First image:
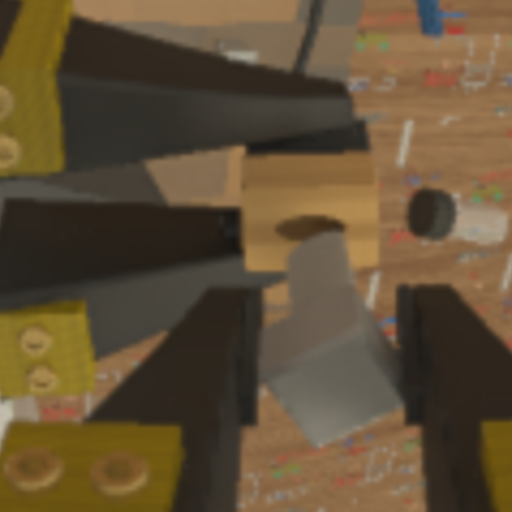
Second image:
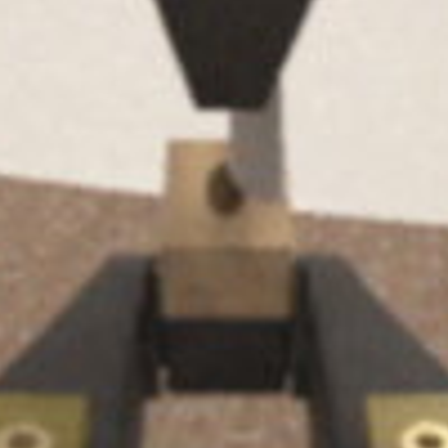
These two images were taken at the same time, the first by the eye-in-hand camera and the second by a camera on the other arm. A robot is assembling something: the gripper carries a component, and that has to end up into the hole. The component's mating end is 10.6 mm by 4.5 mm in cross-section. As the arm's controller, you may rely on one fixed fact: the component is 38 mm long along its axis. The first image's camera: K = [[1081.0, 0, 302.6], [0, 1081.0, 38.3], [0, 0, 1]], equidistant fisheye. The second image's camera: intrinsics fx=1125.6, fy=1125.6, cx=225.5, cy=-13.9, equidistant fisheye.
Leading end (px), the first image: (315, 250)
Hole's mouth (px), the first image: (310, 228)
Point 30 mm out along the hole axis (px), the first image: (316, 341)
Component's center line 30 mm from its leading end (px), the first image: (332, 358)
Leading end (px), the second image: (256, 182)
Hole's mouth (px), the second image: (225, 188)
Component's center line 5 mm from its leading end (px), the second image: (255, 147)
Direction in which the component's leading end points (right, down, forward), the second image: [0.03, 0.91, 0.40]
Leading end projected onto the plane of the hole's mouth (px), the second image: (256, 185)
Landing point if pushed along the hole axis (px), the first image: (315, 248)

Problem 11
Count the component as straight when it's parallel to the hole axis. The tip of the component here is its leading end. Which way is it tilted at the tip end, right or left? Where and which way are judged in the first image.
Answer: left

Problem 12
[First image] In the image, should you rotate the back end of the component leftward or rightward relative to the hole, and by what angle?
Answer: Leftward, 3°

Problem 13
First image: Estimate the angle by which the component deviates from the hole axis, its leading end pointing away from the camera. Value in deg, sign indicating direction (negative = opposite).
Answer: 2

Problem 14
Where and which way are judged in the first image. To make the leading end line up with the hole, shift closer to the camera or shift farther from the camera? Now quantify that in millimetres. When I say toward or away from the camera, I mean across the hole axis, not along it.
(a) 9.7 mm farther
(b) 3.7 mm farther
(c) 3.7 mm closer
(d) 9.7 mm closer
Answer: c

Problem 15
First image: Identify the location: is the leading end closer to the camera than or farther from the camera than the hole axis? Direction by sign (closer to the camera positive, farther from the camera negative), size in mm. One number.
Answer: -3.7

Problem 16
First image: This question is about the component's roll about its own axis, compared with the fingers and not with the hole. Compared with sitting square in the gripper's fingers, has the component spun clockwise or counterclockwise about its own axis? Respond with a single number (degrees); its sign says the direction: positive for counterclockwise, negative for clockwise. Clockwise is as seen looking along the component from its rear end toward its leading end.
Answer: 29

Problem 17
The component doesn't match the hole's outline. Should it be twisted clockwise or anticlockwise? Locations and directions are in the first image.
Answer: clockwise

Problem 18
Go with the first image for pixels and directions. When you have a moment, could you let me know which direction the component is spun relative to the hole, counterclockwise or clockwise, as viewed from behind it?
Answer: Counterclockwise
